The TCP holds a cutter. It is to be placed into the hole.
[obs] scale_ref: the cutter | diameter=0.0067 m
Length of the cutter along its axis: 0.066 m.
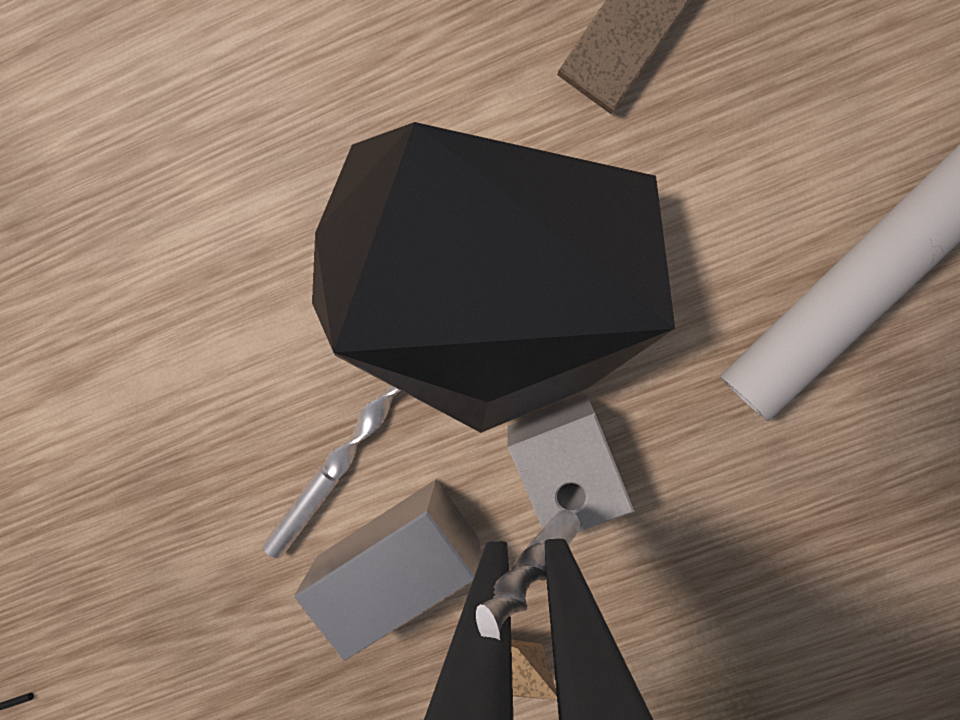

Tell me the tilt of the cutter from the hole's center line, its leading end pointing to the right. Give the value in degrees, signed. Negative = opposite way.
12
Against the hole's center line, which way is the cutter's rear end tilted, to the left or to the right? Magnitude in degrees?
12 degrees left
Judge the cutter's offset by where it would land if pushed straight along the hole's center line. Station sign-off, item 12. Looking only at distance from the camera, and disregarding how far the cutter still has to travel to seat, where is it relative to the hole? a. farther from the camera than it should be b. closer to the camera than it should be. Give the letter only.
a
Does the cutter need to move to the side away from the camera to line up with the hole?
No
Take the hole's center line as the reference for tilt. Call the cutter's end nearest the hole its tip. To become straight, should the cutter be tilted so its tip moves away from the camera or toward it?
It should be tilted so its tip moves toward the camera.
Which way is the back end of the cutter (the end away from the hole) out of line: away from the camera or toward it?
Toward it
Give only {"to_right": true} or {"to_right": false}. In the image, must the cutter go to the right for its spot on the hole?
{"to_right": true}
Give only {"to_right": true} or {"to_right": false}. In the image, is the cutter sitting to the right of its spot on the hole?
{"to_right": false}
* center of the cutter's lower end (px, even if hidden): [566, 523]
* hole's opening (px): [571, 497]
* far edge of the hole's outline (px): [574, 511]
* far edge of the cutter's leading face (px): [568, 534]
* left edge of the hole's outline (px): [557, 500]
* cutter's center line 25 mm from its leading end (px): [545, 551]
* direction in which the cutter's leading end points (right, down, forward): [0.29, 0.00, 0.96]
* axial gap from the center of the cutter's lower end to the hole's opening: 0.0101 m
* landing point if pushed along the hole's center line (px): [563, 506]
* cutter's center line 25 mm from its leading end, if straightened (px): [576, 574]
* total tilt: 18 degrees
